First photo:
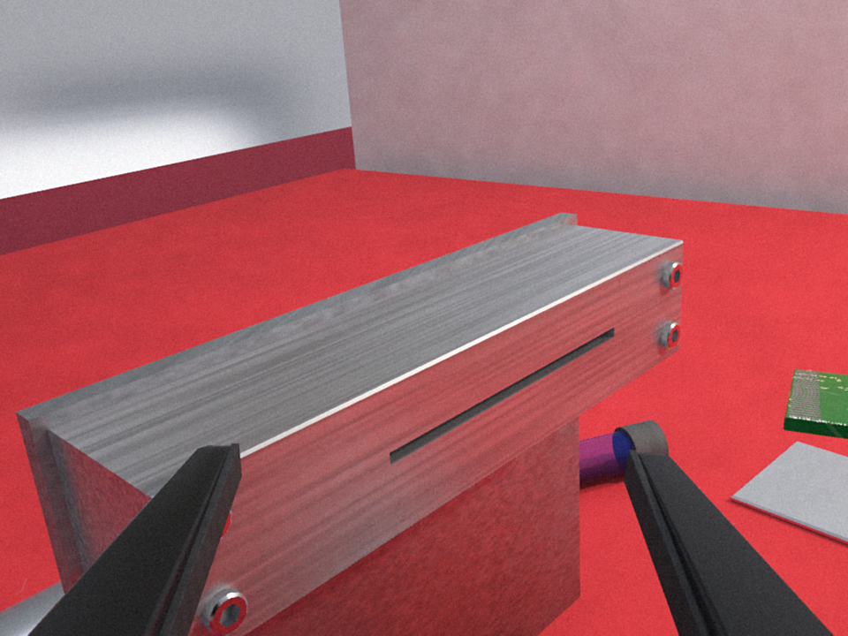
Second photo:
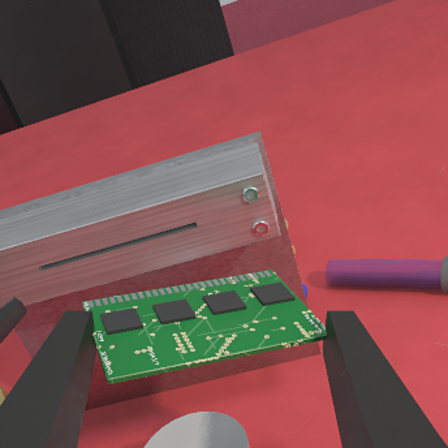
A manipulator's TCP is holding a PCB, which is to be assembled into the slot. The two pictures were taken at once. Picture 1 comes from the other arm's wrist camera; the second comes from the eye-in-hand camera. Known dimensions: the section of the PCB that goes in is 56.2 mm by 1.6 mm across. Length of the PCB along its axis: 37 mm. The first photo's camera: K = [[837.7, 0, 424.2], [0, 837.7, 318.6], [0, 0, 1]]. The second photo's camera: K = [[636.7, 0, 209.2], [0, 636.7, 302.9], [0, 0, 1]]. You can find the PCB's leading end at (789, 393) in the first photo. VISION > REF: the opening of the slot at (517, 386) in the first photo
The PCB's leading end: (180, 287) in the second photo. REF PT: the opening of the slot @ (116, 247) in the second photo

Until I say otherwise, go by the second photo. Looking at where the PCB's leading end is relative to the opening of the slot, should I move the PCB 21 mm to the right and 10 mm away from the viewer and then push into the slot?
No. That move goes the wrong way. Swing the PCB's tail end 17 deg to the left and 8 deg away from the viewer, pivoting on its leading end. Twist it 17 deg anticlockwise, as seen from its tail end. Move the PCB 21 mm to the left and 10 mm away from the viewer. Then push it straight in.
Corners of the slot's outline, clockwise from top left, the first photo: (392, 451), (612, 327), (612, 337), (393, 463)
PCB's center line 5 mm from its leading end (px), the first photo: (826, 397)
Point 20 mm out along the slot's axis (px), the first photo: (629, 421)
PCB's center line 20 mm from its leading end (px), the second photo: (202, 321)
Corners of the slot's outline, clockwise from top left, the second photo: (39, 266), (194, 222), (196, 227), (41, 270)
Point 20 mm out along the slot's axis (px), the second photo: (108, 279)
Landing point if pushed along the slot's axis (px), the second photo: (184, 231)
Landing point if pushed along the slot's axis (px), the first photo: (599, 346)
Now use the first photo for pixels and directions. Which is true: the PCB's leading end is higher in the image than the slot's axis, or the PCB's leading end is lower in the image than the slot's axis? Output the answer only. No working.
Higher
